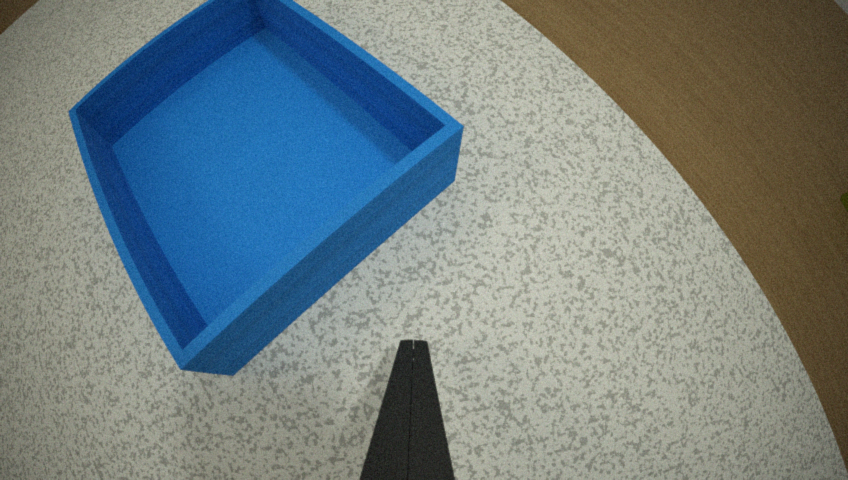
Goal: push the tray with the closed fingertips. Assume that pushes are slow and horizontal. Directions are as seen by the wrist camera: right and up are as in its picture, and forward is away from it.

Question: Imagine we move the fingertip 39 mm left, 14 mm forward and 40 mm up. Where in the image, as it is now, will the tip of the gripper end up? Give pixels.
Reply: [300, 216]

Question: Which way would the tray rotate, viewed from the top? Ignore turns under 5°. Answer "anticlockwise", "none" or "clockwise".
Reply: none
